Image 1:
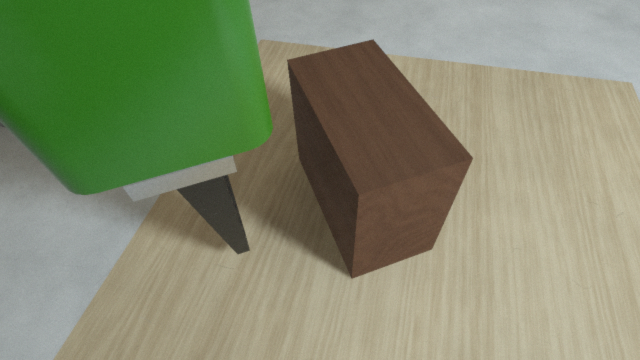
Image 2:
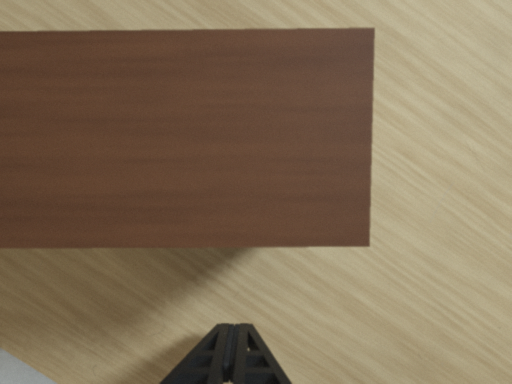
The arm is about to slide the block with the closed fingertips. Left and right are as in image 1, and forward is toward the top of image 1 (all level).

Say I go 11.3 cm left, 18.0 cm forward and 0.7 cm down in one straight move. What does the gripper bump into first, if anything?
Nothing
